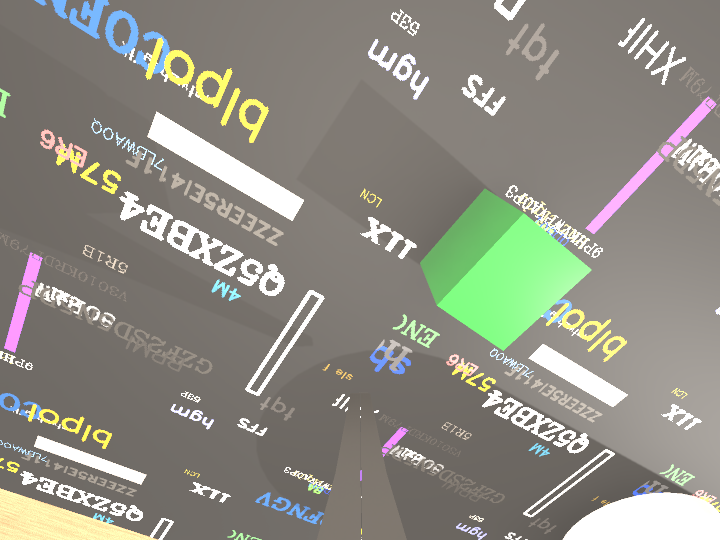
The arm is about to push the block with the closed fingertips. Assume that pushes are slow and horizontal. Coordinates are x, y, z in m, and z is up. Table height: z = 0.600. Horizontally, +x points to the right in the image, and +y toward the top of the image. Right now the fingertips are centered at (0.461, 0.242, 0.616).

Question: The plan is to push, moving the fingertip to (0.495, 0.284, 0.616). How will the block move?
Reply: It slides along with almost no turn.

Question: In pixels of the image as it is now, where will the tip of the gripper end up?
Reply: (463, 296)
